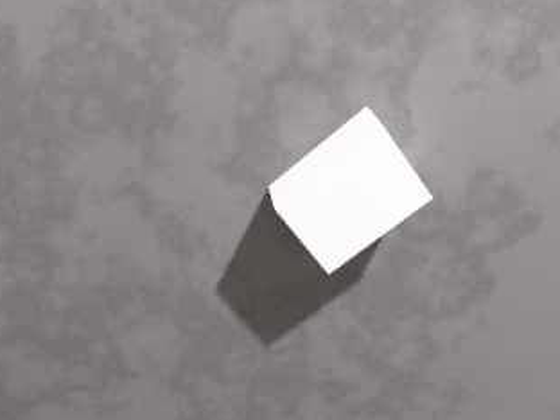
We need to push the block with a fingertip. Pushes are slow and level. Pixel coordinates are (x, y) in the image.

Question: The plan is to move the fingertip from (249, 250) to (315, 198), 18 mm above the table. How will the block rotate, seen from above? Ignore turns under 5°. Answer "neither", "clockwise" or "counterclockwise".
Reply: clockwise

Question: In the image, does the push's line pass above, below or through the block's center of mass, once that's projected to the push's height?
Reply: Above it
